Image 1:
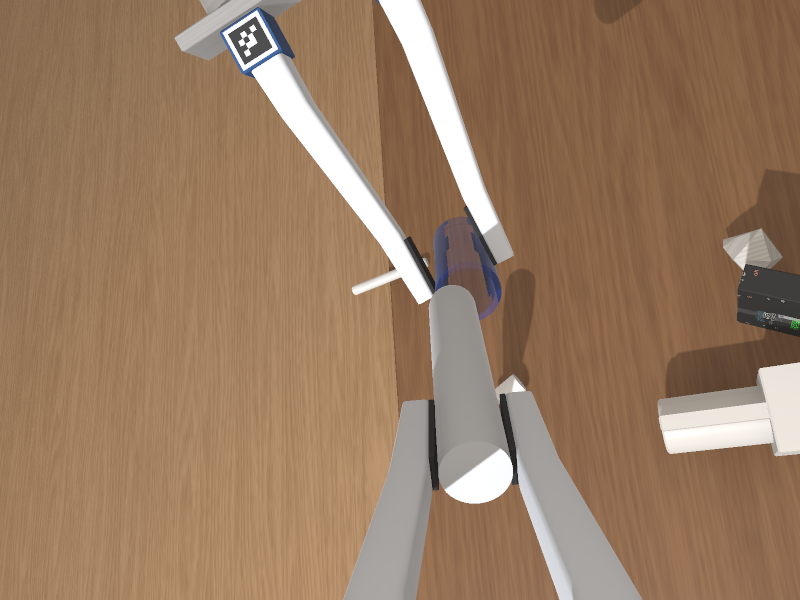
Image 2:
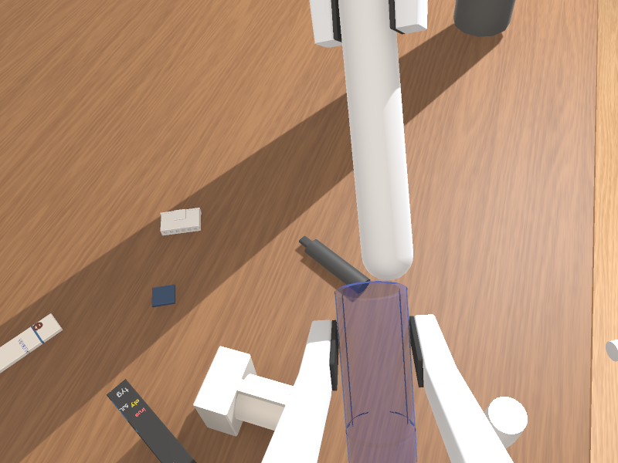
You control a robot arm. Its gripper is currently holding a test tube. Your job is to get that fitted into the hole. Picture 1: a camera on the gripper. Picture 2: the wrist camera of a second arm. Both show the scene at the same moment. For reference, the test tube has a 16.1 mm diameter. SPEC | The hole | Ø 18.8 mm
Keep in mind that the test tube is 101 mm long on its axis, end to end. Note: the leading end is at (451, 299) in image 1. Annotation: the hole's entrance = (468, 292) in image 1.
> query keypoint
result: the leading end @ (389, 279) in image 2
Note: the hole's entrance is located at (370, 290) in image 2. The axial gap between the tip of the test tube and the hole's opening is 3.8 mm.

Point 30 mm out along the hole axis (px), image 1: (474, 327)
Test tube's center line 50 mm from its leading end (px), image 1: (460, 364)
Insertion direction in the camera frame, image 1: [0.03, -0.38, 0.92]
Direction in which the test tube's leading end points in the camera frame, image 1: [0.02, -0.37, 0.93]
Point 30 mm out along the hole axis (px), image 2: (364, 197)
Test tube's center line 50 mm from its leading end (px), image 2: (375, 118)
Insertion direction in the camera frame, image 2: [0.09, 0.99, 0.14]
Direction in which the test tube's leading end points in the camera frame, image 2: [0.10, 0.98, 0.14]
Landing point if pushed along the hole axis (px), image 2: (390, 290)
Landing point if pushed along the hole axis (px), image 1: (450, 295)
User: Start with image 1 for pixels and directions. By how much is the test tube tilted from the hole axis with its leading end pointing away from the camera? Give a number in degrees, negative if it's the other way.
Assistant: 1
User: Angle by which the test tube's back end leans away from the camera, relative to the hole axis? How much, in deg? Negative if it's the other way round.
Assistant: -1
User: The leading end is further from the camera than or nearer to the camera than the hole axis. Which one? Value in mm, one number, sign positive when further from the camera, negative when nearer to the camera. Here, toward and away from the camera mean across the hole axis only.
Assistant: 0.3
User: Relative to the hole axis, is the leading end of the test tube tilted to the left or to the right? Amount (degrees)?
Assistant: Left, 1°
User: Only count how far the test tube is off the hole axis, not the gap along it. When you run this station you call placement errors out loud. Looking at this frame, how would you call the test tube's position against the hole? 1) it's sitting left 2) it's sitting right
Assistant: 1
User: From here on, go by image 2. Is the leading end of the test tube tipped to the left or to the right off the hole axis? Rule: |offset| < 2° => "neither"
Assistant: neither
